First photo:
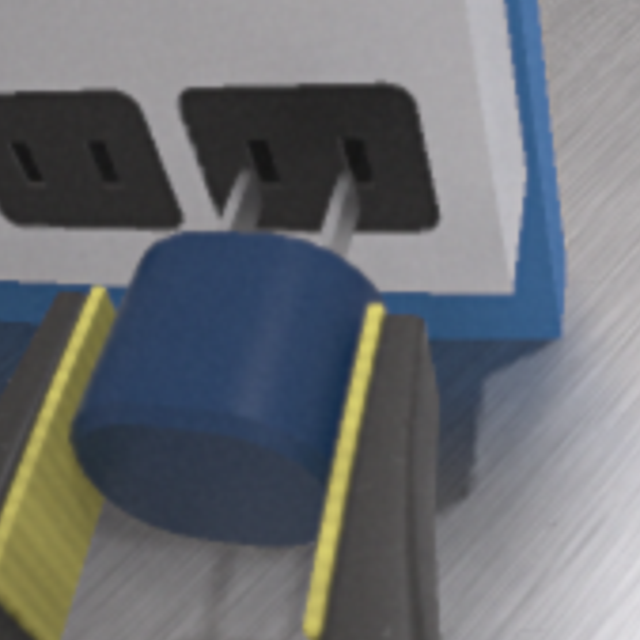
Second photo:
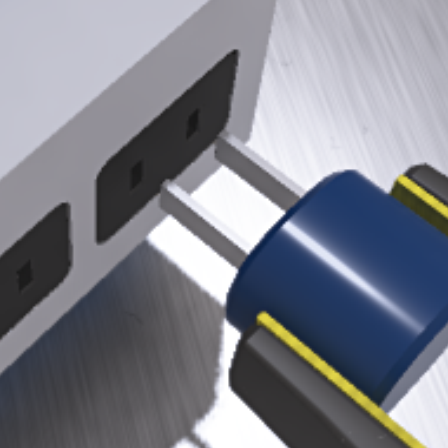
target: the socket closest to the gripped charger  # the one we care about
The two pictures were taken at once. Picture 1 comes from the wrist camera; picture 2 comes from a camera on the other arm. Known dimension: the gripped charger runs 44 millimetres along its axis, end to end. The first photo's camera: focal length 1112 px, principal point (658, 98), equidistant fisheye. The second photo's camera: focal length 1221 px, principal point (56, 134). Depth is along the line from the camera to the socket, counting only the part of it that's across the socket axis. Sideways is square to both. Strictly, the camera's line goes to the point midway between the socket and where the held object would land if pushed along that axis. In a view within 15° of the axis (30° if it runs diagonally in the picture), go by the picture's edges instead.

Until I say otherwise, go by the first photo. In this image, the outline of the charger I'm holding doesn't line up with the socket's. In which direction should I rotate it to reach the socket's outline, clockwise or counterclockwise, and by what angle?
Counterclockwise, 3°.
